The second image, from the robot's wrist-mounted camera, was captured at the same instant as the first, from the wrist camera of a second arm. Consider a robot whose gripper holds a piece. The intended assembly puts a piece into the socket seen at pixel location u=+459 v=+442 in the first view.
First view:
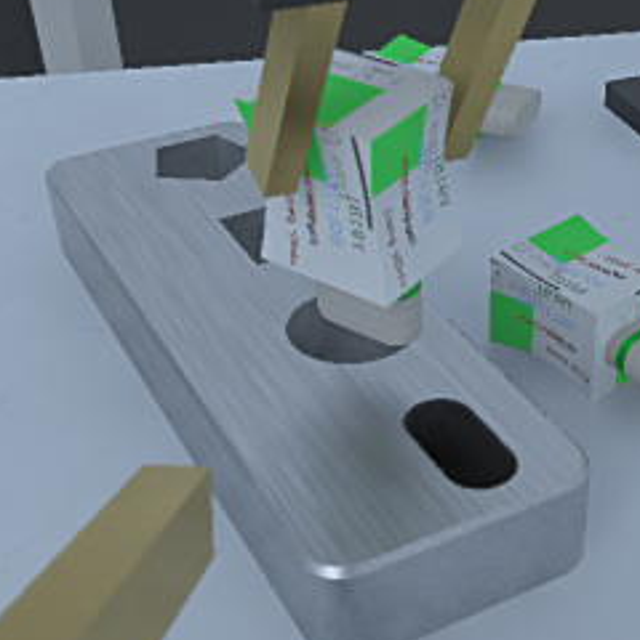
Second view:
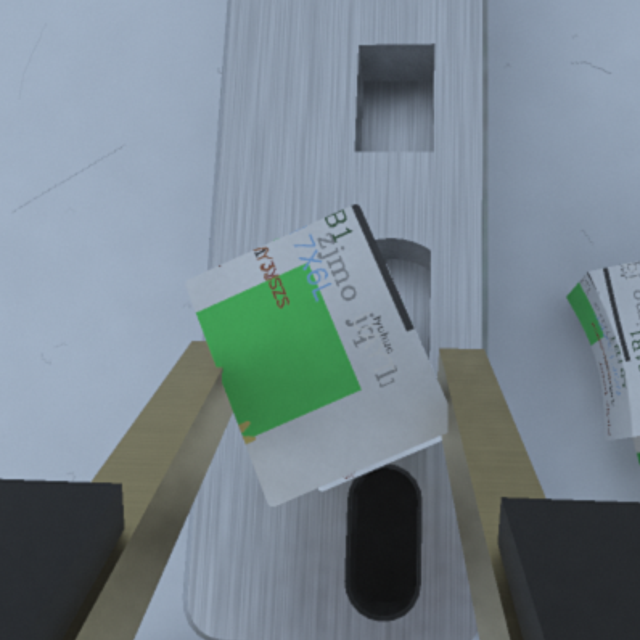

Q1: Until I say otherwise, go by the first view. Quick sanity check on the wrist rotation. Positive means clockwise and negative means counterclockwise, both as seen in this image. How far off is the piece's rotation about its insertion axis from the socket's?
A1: -25°
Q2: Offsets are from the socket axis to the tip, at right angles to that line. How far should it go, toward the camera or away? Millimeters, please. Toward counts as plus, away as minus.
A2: +28.2 mm
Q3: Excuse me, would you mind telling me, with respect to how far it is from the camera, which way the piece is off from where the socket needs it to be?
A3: Too far from the camera
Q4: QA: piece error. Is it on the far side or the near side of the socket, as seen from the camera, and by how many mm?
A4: Far side, 28.2 mm
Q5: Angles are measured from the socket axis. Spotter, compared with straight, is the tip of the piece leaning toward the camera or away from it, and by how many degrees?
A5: Away from the camera, 3°
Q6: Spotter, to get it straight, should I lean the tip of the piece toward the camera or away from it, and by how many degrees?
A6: Toward the camera, 3°
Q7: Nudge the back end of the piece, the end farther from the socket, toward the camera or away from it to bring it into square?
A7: Away from it
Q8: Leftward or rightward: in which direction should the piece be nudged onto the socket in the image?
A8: Rightward
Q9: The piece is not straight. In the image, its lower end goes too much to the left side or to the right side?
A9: right
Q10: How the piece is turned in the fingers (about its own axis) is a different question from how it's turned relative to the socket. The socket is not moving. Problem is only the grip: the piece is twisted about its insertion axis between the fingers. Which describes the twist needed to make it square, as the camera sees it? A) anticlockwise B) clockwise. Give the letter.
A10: B
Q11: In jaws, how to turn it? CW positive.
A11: +25°
